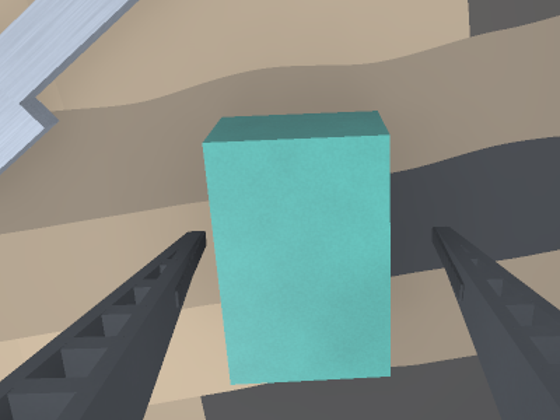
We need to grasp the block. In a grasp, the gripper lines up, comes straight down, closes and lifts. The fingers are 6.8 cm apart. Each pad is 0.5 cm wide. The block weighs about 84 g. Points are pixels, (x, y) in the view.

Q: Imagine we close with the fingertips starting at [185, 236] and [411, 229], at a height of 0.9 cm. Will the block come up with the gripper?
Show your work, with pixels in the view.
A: Way in: clear.
The fingers overlap it by 1.8 cm from their tips.
Width at the pads: 4.5 cm
Once gripped, the pads press on it head-on.
Weight: about 84 g
Center of mass: [305, 245], 0.2 cm horizontally from the middle of where it's gripped
The pads can hold that.
Answer: Yes
